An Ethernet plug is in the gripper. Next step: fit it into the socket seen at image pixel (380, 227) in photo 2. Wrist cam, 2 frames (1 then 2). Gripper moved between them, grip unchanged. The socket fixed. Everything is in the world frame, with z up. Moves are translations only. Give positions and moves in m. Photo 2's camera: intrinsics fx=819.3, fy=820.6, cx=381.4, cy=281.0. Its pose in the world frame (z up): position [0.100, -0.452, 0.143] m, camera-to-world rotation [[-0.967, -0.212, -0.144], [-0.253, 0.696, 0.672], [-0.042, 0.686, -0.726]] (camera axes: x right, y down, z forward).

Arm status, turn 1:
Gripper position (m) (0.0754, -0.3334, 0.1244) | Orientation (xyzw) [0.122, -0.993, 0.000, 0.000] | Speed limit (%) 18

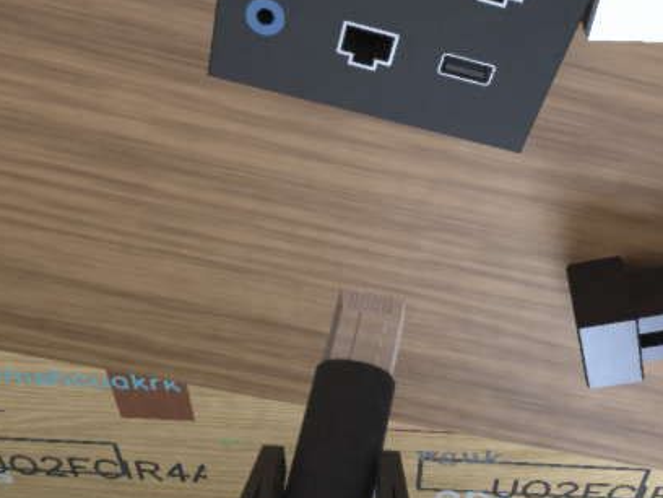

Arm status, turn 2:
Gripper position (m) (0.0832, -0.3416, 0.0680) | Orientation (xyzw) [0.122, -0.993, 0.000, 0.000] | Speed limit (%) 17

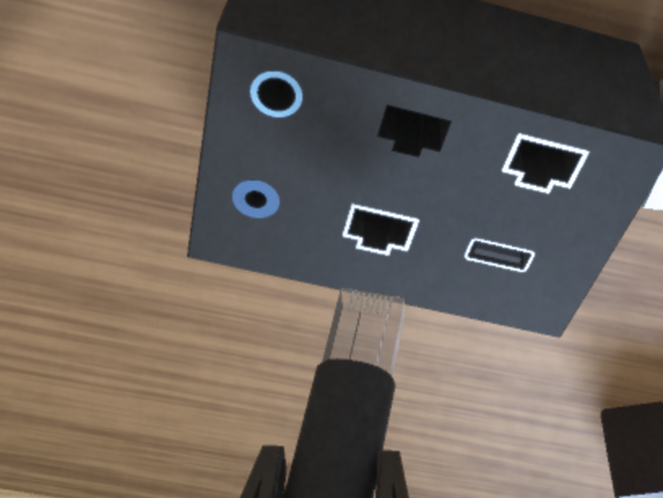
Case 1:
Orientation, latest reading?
[0.122, -0.993, 0.000, 0.000]
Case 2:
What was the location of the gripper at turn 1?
(0.0754, -0.3334, 0.1244)
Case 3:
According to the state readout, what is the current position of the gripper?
(0.0832, -0.3416, 0.0680)
